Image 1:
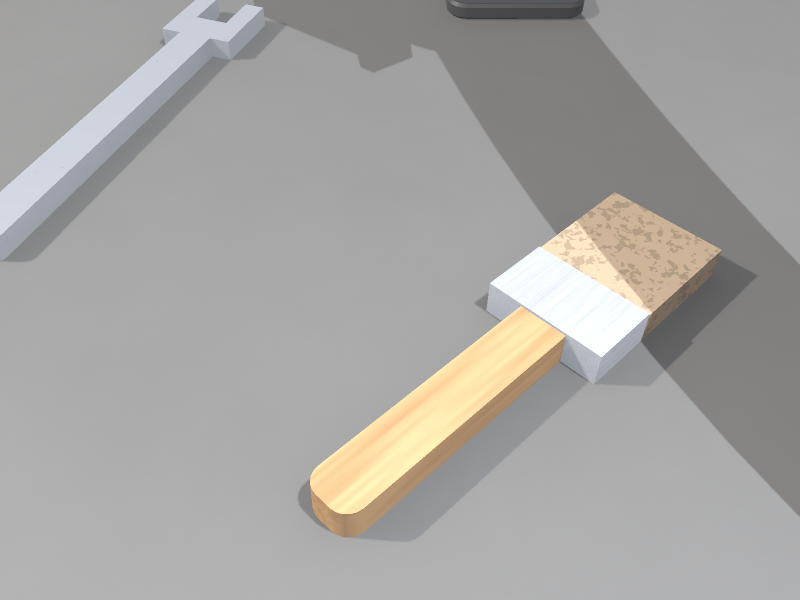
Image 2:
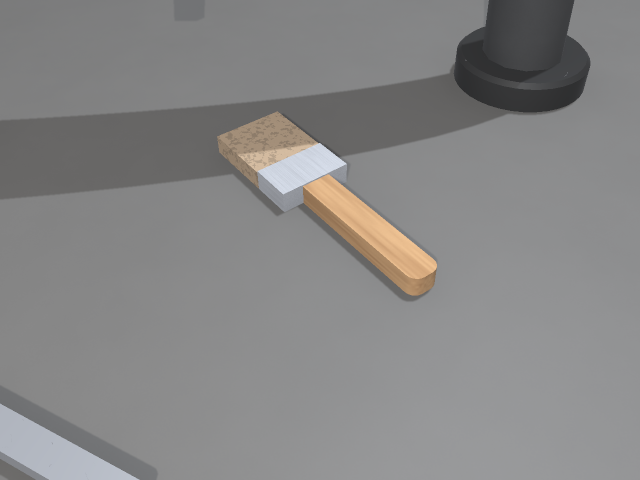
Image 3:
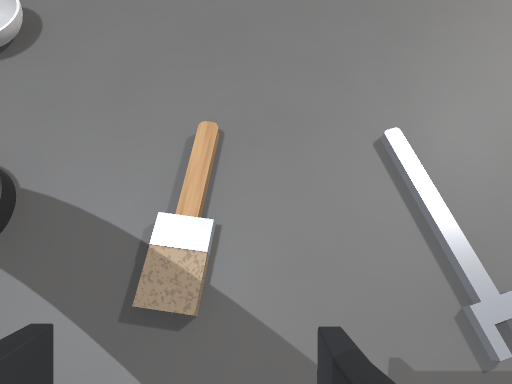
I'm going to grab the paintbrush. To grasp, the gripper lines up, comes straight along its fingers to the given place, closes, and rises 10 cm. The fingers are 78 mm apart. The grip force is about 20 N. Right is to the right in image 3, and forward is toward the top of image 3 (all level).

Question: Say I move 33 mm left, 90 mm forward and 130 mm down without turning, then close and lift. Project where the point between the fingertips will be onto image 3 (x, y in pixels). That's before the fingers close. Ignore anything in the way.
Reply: (185, 221)

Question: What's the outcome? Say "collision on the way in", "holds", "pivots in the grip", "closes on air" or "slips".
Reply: holds

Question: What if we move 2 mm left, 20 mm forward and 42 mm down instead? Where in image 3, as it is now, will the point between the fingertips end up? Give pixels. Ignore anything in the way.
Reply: (202, 305)

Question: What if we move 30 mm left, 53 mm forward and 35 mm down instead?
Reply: (145, 229)

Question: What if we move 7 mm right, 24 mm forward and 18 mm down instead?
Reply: (218, 289)
